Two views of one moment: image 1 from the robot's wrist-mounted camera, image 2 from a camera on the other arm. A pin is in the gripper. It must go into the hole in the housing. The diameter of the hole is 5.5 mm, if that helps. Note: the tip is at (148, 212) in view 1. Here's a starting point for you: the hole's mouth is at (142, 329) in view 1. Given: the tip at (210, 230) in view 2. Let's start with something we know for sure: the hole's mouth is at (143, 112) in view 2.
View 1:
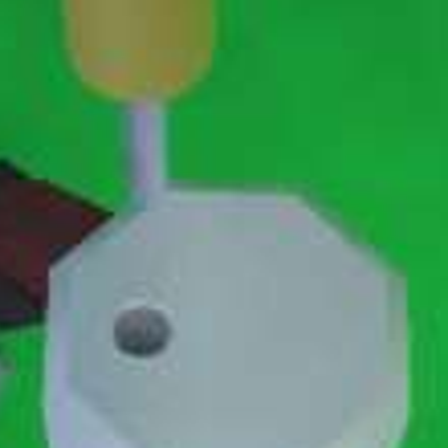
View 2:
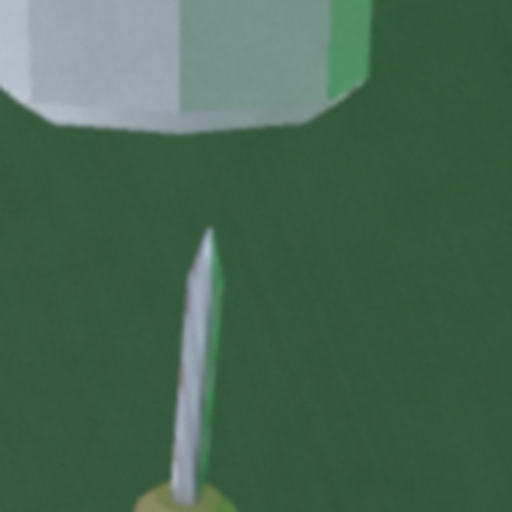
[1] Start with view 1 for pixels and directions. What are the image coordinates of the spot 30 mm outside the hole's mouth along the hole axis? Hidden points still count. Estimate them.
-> (140, 177)
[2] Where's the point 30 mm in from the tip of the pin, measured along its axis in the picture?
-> (142, 55)
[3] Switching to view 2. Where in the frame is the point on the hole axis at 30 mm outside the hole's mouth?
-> (146, 391)
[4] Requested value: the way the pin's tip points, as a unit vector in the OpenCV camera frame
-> [0.07, -0.85, -0.53]
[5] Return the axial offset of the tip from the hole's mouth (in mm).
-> 11.4 mm
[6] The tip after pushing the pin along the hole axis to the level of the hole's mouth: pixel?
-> (211, 117)
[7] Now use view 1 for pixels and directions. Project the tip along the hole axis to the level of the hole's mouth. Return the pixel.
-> (148, 267)
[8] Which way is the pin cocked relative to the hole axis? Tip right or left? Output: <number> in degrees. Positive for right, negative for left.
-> 1
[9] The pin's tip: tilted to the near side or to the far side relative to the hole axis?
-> Far side
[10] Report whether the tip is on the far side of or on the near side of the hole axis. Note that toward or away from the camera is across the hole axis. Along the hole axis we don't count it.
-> Far side
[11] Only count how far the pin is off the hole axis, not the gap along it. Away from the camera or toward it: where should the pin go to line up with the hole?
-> Toward it
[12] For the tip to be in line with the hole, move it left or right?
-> Left
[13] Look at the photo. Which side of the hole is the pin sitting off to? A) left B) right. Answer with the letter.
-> B
